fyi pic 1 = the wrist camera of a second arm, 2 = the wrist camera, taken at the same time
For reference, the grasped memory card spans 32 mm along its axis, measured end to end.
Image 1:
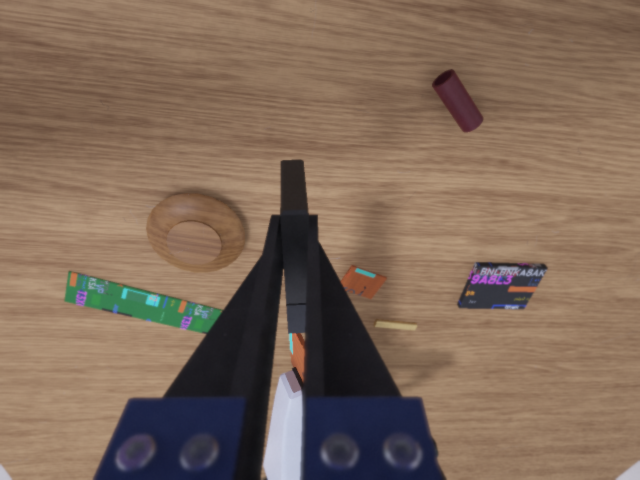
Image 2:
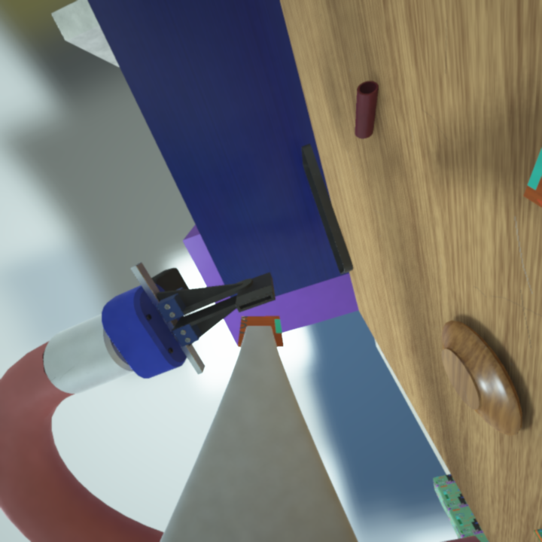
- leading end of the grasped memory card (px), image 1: [301, 339]
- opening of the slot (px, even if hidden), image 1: [297, 300]
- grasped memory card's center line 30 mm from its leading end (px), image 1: [302, 380]
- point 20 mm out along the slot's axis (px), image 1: [298, 335]
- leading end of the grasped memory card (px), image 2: [260, 317]
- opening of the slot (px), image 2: [255, 302]
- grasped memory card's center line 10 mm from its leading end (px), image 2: [260, 325]
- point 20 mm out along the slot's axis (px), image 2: [255, 314]
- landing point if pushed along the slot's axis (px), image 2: [260, 299]
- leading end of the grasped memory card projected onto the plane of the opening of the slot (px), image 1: [300, 291]
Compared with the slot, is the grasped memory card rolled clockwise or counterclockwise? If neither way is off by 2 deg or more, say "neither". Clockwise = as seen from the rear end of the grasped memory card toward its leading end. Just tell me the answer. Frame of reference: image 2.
clockwise
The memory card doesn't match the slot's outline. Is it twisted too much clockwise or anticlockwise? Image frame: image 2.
clockwise
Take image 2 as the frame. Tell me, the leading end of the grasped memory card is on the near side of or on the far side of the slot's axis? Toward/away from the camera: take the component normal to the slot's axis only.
near side
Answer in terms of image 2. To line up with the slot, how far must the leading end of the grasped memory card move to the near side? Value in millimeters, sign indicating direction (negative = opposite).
-2
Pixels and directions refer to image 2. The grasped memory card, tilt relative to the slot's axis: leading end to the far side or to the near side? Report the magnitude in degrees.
0 deg
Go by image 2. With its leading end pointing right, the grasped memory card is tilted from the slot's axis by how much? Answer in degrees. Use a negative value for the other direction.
0
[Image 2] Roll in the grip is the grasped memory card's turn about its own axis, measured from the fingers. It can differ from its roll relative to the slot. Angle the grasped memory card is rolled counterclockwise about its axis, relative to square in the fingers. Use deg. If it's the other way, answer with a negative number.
0
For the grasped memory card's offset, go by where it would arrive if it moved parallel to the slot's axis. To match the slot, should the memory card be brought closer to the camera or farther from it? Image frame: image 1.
Closer
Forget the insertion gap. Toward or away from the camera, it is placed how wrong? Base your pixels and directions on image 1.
Too far away from the camera
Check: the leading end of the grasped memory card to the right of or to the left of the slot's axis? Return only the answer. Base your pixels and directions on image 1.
right
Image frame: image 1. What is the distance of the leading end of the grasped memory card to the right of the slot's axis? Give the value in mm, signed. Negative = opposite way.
+1
